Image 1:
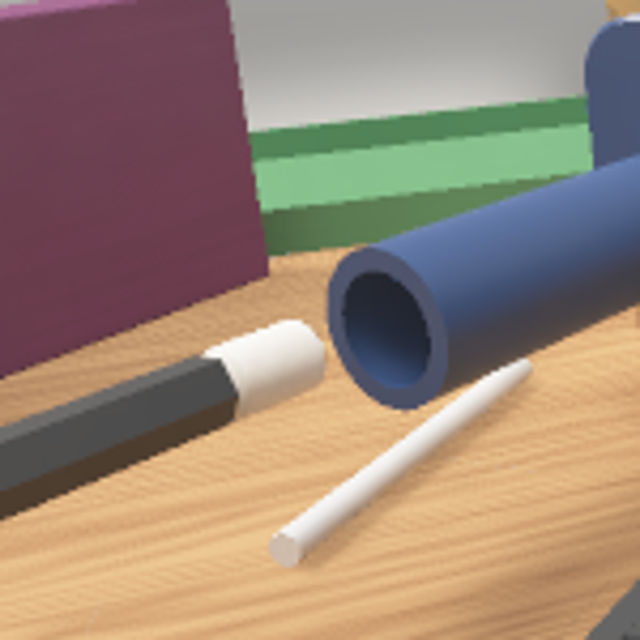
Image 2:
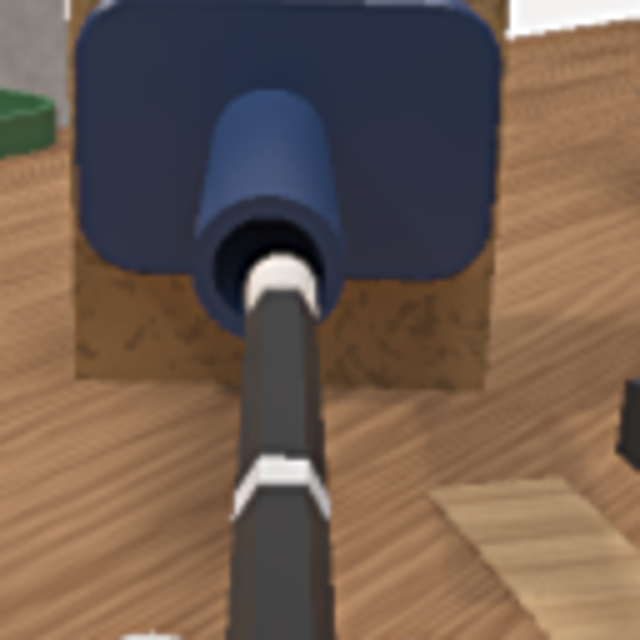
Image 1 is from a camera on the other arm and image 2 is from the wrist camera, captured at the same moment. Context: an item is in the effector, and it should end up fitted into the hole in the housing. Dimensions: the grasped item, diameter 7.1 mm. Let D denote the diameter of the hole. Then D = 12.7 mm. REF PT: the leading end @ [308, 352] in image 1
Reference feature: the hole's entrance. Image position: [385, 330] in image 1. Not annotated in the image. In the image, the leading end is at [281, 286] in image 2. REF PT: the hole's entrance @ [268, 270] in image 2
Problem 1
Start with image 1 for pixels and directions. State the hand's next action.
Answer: It's lined up and straight, so push it straight in.
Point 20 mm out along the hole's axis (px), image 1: [215, 398]
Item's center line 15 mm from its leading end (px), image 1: [167, 407]
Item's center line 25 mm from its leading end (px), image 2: [281, 366]
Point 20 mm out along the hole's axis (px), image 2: [267, 326]
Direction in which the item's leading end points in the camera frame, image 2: [0.09, -0.49, 0.87]
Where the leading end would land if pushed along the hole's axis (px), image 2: [281, 258]
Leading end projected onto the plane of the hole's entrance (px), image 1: [393, 318]
